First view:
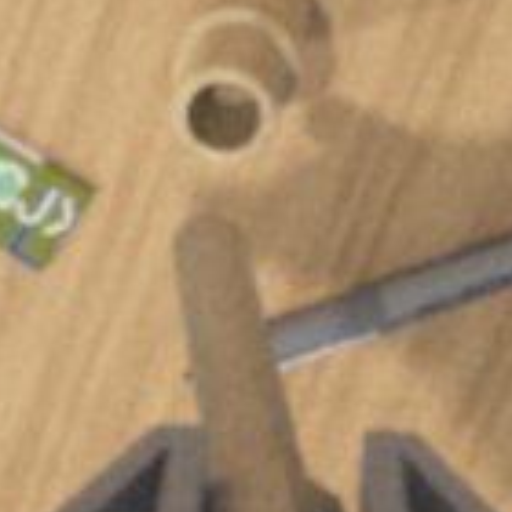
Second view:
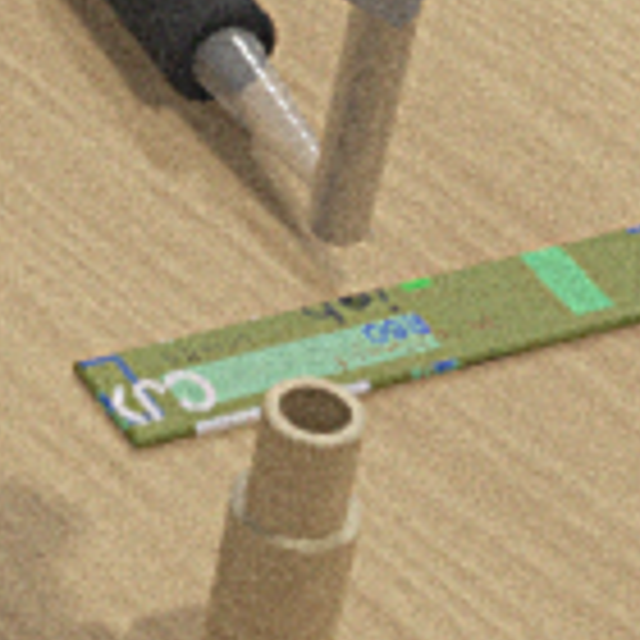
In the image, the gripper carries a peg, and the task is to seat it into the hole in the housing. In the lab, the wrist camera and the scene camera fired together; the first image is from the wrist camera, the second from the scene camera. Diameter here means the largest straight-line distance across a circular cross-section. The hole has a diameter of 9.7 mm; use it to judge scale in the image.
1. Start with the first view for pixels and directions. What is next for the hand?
Tilt the peg's rear end 10 degrees left and 7 degrees away from the camera, pivoting on its tip. Shift the peg 1.6 mm left and 1.4 mm toward the camera. Then slide it straight in.
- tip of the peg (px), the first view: (208, 247)
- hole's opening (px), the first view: (223, 117)
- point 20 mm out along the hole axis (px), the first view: (207, 186)
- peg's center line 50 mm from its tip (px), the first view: (261, 497)
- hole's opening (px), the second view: (315, 409)
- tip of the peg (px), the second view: (337, 221)
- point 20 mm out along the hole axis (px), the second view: (339, 292)
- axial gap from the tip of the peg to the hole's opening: 31.9 mm
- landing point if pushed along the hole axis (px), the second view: (299, 409)
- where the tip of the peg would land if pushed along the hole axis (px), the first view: (234, 129)
